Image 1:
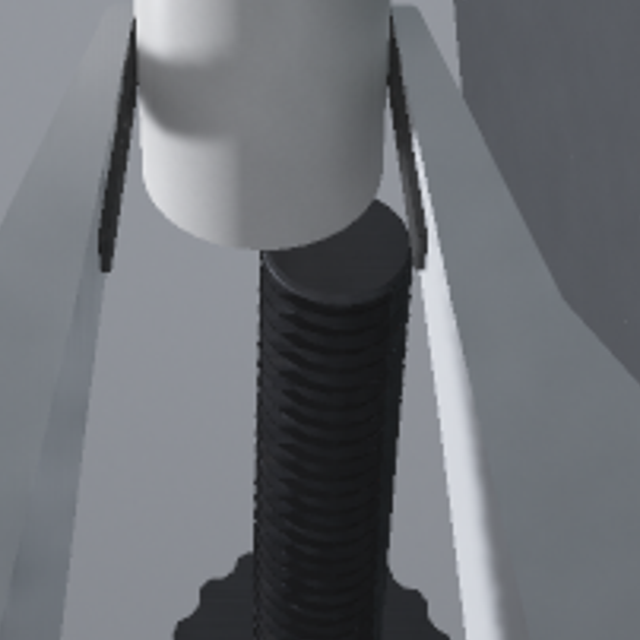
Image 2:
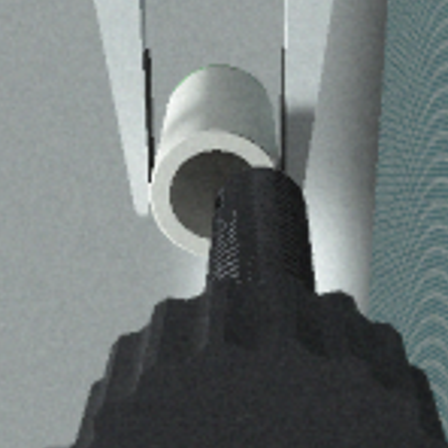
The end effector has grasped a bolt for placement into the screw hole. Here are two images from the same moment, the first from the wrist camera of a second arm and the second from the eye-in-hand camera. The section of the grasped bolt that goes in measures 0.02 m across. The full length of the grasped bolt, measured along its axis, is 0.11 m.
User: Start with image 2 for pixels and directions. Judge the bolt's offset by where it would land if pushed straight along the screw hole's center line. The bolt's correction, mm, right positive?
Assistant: -9.4 mm
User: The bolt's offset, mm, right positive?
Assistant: 9.4 mm
